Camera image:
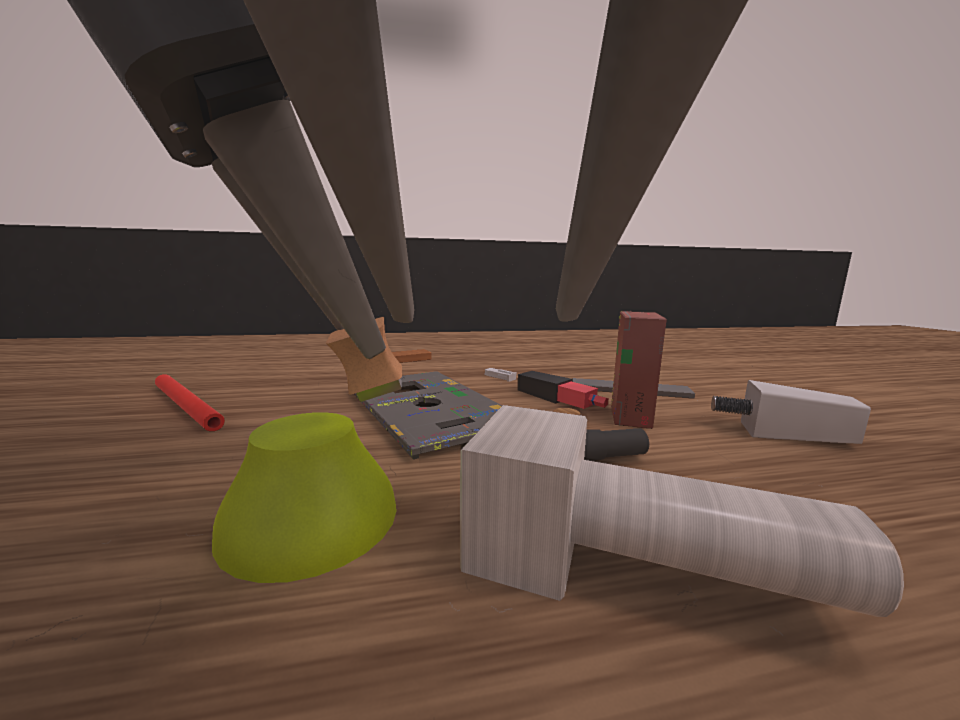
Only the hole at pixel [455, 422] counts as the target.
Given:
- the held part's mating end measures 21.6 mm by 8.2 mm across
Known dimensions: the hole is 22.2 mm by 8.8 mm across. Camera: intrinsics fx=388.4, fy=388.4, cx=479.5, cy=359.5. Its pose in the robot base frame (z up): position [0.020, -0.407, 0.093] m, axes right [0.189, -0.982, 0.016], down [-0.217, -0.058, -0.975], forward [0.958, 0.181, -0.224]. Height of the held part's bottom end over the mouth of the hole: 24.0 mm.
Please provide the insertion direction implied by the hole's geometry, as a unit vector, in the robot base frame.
[0.00, 0.00, -1.00]

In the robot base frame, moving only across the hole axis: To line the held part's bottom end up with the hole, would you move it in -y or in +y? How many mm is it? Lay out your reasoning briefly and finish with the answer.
Move right ≈ 39.0 mm, along [0.34, -0.94, 0.00]
Move away from the camera ≈ 14.1 mm, along [0.94, 0.34, 0.00]
y: 39.0 × -0.94 + 14.1 × 0.34 = -31.9 mm
=> -y, 31.9 mm

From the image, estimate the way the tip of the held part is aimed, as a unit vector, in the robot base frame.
[0.24, -0.22, -0.95]

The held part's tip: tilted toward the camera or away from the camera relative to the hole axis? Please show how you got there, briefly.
Tip at (381, 392)
10 mm back along its center line: (374, 375)
If it were straight, that would be at (380, 373)
The difference has a component of 0.8 px toward the camera
At about 0.55 px/mm, that's 0.8 / 0.55 = 1.5 mm
Its top leans asin(1.5 / 10) = 9° that way, so its tip points away from the camera
=> Away

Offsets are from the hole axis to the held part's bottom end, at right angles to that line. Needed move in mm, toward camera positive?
-14.1 mm

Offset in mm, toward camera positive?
14.1 mm

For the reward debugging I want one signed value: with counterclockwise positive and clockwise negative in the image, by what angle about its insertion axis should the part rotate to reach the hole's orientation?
22°

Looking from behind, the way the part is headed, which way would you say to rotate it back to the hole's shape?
Counterclockwise.

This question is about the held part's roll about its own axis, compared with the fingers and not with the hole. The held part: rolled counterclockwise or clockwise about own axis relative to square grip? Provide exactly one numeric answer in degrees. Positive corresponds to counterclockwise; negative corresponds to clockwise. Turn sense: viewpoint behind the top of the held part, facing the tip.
-22

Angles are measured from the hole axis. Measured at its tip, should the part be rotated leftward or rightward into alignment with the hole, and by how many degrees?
Leftward, 17°

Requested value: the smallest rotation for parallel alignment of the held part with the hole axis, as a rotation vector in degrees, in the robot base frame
[13, 14, 0]

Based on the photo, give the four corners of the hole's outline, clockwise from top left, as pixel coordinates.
(434, 423), (468, 416), (475, 421), (441, 428)

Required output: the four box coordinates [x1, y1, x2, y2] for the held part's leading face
[361, 382, 401, 401]

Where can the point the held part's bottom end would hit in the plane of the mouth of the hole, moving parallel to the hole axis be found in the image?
(383, 436)
